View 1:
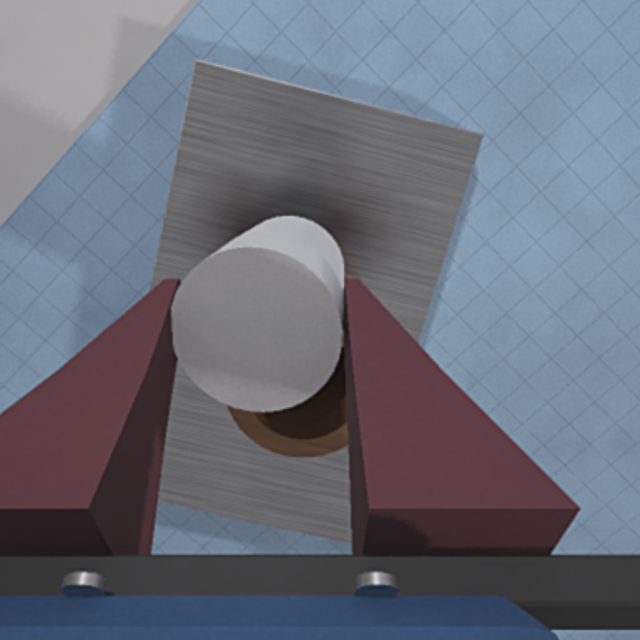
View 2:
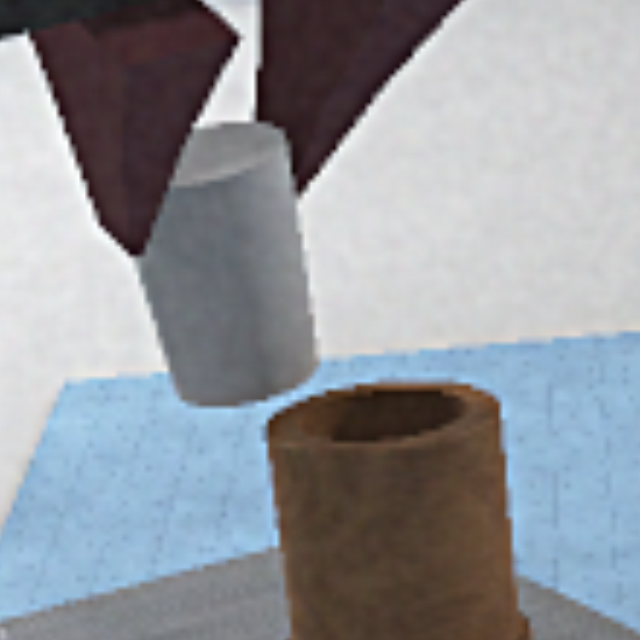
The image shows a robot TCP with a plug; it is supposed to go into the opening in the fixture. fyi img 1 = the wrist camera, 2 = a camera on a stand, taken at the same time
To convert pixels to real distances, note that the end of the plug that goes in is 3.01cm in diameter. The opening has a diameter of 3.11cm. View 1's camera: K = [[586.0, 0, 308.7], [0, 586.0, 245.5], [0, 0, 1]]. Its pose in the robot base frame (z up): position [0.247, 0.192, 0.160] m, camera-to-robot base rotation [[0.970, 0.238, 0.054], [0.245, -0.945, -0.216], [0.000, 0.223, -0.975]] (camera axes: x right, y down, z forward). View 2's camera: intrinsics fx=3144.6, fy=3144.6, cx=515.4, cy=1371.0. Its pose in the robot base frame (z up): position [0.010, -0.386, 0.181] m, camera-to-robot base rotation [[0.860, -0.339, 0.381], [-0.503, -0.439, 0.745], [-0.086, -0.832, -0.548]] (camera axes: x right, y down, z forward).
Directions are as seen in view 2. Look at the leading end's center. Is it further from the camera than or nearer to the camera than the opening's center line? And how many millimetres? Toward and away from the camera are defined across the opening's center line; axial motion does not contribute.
23.5 mm further
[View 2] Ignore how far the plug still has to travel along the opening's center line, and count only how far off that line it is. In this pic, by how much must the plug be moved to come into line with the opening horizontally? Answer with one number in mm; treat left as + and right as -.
-23.6 mm
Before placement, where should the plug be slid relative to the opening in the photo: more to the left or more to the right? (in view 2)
It should be slid more to the right.
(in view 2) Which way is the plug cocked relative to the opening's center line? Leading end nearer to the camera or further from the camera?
Further
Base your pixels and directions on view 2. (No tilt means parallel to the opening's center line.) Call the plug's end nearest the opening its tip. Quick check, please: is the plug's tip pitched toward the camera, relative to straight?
No
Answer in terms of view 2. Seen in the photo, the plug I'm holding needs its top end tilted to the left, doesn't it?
No
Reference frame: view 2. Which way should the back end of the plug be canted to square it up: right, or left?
It should be canted right.
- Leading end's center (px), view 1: [289, 269]
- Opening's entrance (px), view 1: [303, 387]
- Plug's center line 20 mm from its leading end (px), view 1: [275, 295]
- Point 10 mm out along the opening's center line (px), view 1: [303, 405]
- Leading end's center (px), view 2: [247, 376]
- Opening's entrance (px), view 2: [382, 414]
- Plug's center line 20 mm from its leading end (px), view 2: [223, 270]
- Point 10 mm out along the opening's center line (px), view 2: [376, 358]
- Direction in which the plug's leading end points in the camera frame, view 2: [0.16, 0.77, 0.62]
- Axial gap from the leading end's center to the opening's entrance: 3.0 mm
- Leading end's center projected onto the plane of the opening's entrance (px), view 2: [249, 392]
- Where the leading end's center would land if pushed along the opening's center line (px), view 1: [290, 266]
